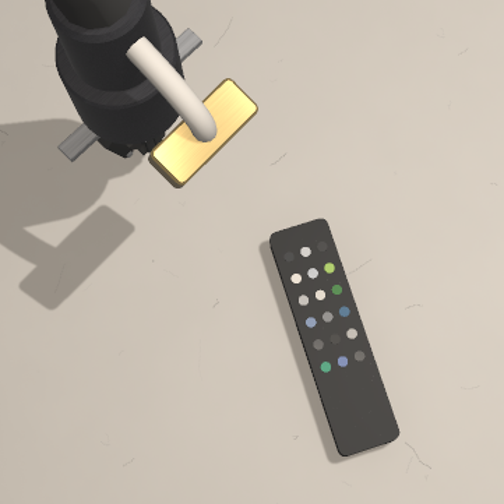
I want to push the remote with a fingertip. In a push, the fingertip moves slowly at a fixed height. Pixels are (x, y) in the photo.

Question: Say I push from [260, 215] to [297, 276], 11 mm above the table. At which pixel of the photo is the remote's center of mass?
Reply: [332, 335]

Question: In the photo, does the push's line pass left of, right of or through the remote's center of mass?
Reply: Through it

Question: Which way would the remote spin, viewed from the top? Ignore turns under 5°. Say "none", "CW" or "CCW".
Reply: none
